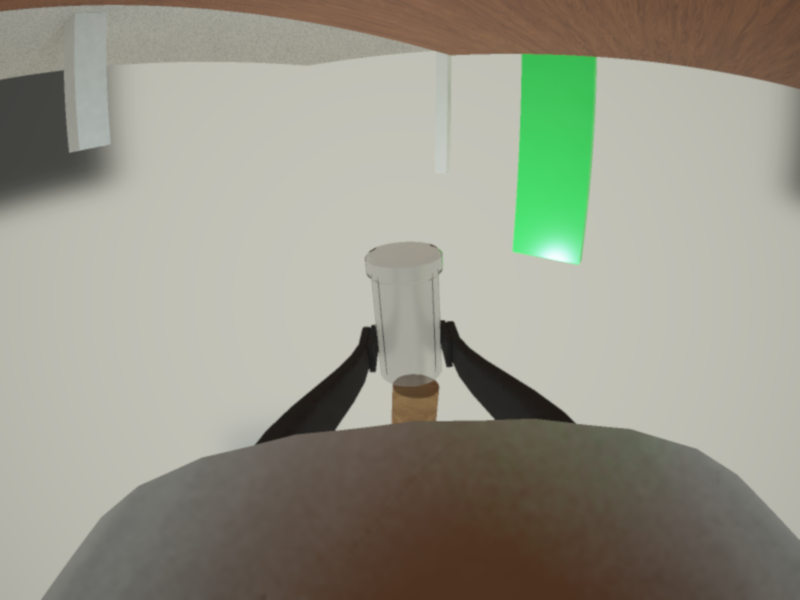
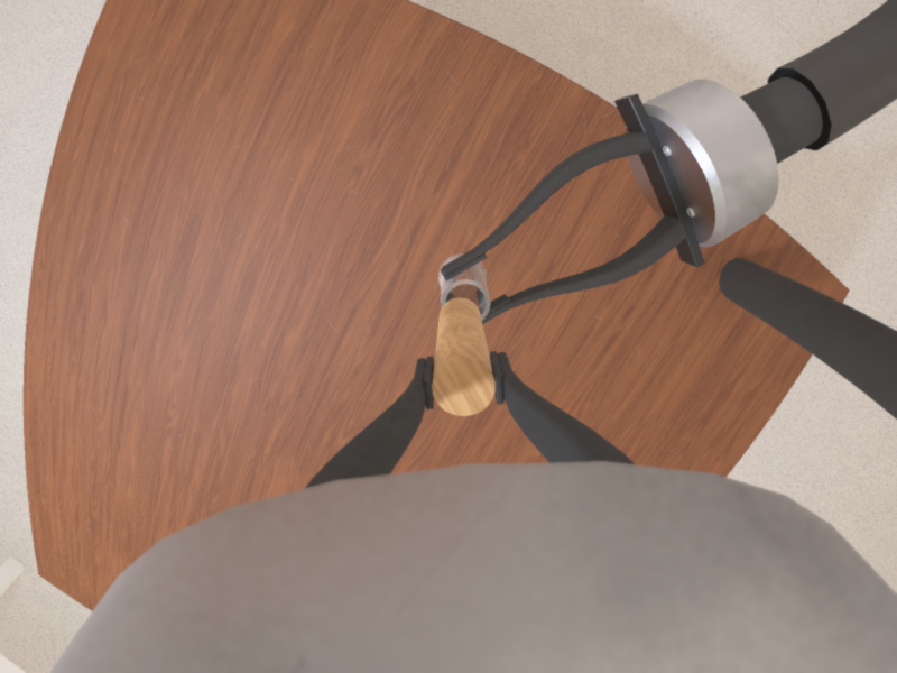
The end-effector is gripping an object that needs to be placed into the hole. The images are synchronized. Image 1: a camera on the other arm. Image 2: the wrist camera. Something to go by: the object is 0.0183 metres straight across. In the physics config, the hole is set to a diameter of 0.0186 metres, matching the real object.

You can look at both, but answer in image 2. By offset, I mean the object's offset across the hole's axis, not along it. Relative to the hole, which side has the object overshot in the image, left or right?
Left
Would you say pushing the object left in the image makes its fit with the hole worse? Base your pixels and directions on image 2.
Yes
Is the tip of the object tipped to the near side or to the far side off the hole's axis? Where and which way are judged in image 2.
far side
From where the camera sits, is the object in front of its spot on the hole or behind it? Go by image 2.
behind
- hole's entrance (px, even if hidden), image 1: (411, 369)
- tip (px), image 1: (415, 385)
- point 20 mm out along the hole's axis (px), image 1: (414, 412)
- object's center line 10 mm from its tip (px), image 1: (414, 406)
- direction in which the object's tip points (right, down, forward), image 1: [0.04, -0.94, -0.35]
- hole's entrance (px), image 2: (465, 303)
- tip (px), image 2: (459, 318)
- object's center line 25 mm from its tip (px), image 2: (460, 334)
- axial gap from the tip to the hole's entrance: 10 mm
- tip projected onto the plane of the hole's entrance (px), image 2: (459, 310)
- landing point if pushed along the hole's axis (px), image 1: (414, 363)
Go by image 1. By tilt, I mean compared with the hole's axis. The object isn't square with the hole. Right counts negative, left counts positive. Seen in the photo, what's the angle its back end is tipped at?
6°
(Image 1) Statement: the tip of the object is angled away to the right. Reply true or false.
true
